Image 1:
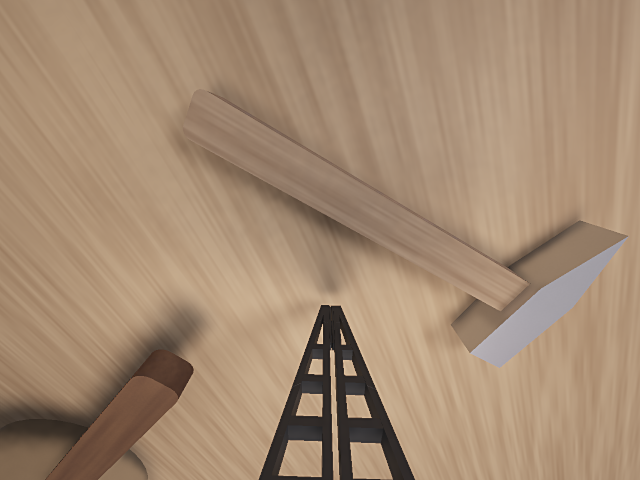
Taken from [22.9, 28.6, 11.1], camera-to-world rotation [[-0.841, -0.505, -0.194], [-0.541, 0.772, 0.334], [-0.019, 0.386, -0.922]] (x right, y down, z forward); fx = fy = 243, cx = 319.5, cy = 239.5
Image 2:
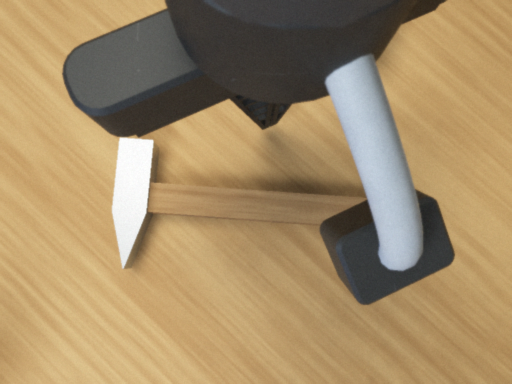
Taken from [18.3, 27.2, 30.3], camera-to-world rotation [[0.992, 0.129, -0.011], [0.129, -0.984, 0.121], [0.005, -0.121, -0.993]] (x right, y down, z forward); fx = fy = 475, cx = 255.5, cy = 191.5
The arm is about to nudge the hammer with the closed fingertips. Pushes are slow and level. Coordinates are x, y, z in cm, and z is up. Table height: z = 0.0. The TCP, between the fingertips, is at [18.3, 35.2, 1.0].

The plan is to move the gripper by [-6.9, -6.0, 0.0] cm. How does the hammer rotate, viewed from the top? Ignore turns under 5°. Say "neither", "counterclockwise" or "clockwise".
clockwise

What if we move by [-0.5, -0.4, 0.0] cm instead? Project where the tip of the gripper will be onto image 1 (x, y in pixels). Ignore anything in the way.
[343, 307]

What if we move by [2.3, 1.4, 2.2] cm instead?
[269, 340]
